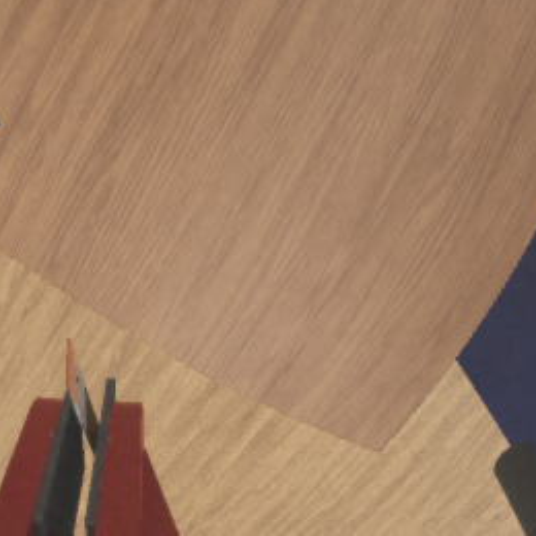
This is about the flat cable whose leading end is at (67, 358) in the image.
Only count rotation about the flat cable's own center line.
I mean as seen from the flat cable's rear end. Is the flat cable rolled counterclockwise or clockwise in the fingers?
clockwise
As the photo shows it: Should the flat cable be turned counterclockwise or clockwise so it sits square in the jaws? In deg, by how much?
clockwise, 8 degrees
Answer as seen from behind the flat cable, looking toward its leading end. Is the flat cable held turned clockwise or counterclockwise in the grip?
clockwise
